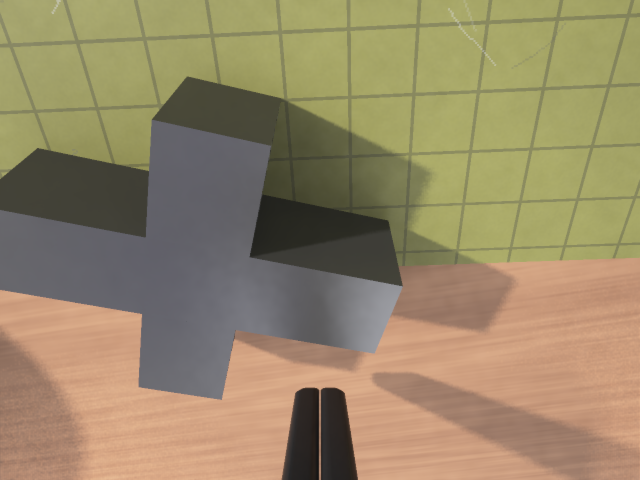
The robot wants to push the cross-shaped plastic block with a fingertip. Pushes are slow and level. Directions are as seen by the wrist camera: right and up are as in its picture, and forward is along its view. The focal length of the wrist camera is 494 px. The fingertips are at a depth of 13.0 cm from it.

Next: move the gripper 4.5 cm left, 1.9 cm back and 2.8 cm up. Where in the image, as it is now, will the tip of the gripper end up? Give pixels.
(121, 293)

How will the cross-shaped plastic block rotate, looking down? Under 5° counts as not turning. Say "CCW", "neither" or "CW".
CW
